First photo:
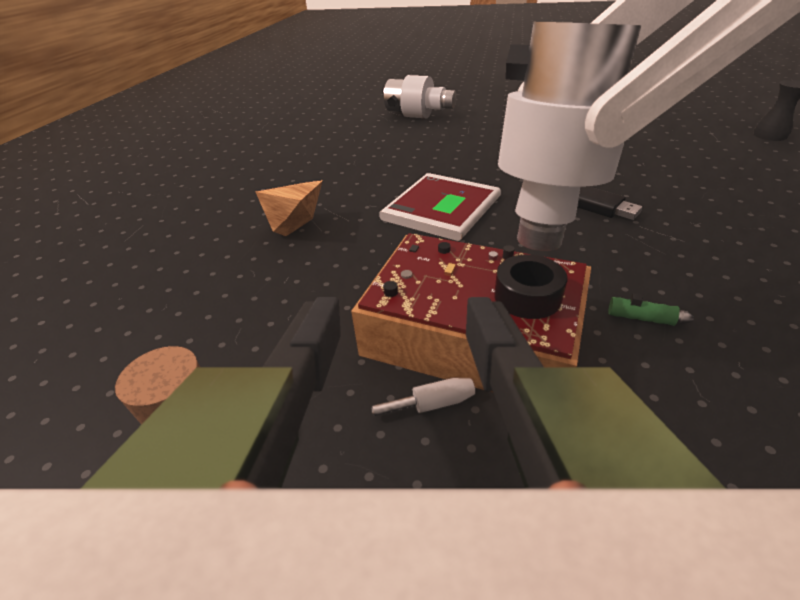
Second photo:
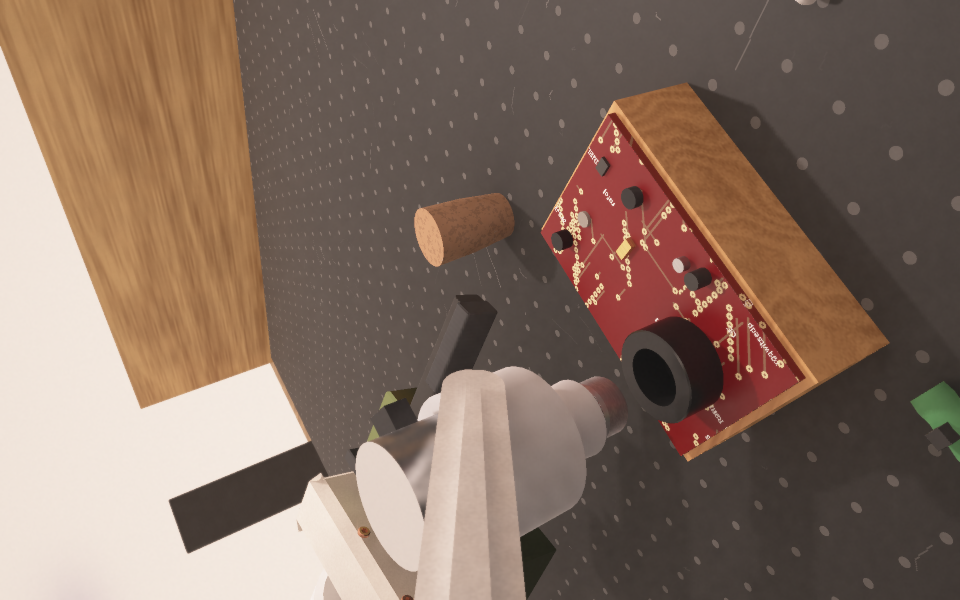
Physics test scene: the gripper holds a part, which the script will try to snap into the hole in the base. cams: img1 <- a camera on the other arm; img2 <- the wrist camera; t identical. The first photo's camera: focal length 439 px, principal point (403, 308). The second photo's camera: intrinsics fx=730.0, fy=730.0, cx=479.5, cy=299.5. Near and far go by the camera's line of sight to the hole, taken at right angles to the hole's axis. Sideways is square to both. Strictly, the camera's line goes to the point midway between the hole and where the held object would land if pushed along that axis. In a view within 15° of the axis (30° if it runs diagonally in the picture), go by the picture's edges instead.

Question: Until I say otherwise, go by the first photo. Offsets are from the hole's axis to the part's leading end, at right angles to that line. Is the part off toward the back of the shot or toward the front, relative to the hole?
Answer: Toward the front

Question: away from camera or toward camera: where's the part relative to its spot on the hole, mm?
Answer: toward camera, 2.1 mm

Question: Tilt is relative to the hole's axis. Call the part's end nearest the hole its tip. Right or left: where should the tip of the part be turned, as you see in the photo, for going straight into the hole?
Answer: right

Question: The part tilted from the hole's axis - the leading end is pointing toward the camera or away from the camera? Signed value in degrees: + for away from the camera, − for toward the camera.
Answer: -9

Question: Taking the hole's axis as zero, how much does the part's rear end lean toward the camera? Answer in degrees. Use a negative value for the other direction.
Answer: -9

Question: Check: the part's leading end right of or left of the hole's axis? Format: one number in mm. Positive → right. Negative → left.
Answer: 0.5

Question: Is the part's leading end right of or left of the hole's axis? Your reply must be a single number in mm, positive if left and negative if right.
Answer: -0.5
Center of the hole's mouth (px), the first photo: (531, 273)
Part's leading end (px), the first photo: (538, 242)
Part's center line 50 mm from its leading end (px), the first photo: (571, 91)
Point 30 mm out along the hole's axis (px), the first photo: (544, 204)
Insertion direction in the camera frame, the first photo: [0.05, 0.75, 0.66]
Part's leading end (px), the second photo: (606, 403)
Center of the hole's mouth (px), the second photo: (653, 377)
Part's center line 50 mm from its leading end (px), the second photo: (454, 475)
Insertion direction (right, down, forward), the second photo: [0.85, -0.31, 0.43]
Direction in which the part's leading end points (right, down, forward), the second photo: [0.79, -0.24, 0.56]
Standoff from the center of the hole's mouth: 15.9 mm
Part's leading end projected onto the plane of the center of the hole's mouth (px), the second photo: (651, 382)
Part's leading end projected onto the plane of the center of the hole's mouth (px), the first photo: (532, 276)

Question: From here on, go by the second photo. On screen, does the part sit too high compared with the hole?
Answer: No

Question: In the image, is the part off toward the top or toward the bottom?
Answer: Bottom

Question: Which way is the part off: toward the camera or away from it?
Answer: Away from the camera, 2.0 mm.
